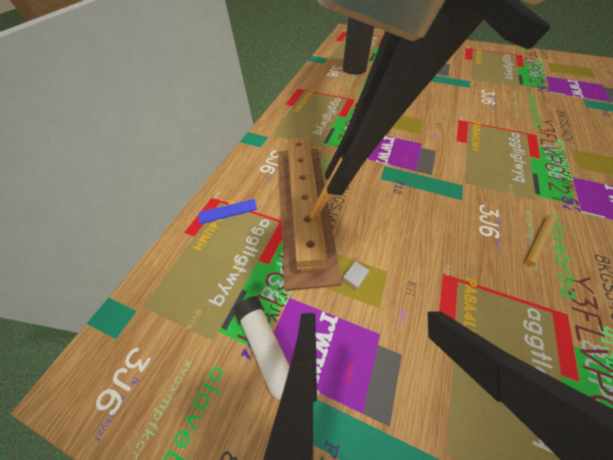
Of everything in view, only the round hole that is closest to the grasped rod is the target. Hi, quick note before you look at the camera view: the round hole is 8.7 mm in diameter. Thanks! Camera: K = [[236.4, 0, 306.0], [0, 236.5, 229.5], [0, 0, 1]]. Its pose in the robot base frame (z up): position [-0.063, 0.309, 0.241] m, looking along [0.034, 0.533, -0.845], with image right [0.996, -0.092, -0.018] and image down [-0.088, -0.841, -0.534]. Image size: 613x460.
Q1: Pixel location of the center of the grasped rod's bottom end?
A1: (313, 216)

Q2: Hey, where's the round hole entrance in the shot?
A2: (307, 218)

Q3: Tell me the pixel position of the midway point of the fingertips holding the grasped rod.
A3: (333, 184)

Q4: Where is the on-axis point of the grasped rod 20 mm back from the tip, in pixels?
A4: (319, 204)

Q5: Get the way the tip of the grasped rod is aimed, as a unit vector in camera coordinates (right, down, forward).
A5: [-0.28, 0.49, 0.83]

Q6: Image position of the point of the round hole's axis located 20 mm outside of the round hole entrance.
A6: (307, 206)

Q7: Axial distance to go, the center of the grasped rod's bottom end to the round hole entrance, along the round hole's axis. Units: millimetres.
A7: 4.7 mm

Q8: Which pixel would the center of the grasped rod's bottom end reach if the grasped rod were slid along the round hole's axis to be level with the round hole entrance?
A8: (313, 219)

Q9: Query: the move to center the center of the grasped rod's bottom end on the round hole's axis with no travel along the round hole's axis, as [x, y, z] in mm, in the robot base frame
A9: [-5.8, 0.8, 0.0]

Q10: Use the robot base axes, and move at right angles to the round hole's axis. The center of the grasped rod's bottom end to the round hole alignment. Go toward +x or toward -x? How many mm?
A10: 5.8 mm -x

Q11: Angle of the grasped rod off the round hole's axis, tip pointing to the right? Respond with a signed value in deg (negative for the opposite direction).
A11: -17

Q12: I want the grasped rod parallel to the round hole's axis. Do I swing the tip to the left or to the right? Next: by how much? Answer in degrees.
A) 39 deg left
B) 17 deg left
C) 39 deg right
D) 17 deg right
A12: D

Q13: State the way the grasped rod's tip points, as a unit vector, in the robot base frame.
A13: [-0.30, 0.06, -0.95]

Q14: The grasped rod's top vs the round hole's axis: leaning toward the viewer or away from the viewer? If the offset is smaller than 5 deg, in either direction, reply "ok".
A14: ok

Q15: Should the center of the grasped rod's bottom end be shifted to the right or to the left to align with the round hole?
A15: Left

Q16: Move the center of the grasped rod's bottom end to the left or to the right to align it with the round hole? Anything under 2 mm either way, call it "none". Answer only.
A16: Left
